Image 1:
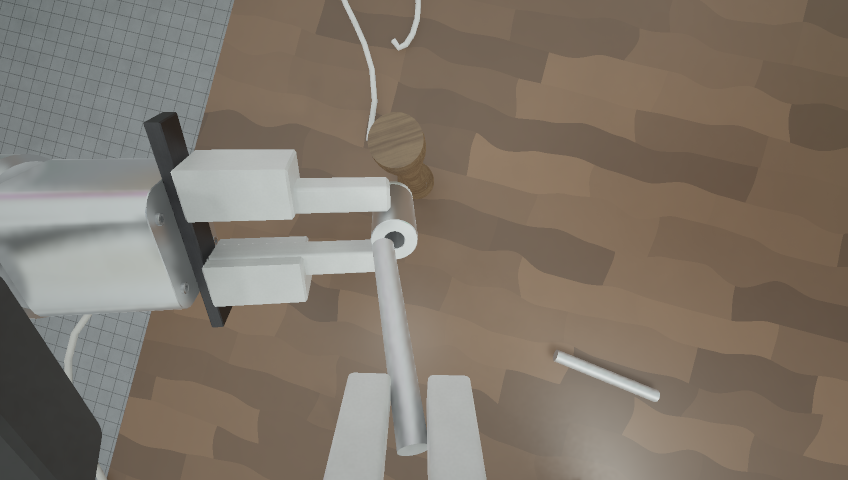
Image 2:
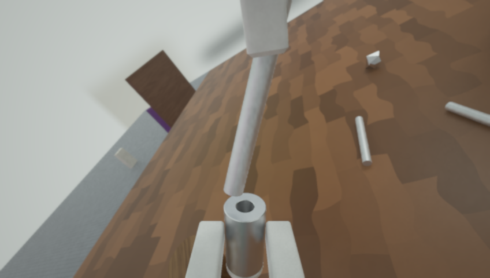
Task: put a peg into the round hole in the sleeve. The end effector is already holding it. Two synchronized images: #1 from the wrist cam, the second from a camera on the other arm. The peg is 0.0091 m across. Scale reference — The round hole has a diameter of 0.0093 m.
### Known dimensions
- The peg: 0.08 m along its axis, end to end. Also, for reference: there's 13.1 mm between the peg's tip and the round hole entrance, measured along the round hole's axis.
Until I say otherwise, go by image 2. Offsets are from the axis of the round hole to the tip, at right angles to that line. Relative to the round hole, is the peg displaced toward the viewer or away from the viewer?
Toward the viewer
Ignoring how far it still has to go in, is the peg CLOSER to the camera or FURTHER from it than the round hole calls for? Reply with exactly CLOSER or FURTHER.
CLOSER
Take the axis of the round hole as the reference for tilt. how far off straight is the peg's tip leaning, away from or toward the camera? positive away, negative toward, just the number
-6.0°
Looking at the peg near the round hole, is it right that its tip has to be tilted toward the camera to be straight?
No
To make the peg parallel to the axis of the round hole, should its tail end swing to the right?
no
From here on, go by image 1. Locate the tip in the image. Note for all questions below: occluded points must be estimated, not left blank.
(382, 245)
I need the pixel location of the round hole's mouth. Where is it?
(394, 240)
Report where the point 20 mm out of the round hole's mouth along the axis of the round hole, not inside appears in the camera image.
(395, 266)
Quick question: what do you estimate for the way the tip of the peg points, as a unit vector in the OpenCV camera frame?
[-0.18, -0.69, 0.70]
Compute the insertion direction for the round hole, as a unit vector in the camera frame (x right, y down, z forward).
[-0.08, -0.52, 0.85]
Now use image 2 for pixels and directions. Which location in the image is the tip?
(233, 190)
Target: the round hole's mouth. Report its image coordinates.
(245, 205)
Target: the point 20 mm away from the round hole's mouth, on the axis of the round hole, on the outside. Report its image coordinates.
(245, 172)
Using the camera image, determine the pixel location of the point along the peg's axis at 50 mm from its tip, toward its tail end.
(259, 82)
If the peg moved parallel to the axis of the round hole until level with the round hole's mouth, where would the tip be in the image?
(233, 212)
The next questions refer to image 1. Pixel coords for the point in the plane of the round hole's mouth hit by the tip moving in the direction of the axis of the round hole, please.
(383, 230)
